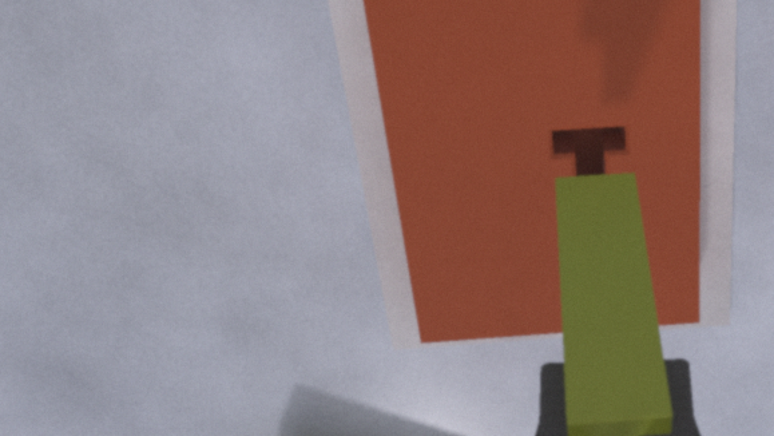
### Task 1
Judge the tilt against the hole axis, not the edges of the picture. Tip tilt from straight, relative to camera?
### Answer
17° toward the camera.
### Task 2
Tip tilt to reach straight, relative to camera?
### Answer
17° away from the camera.
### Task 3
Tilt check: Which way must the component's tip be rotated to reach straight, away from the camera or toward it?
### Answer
The tip must be rotated 17° away from the camera.
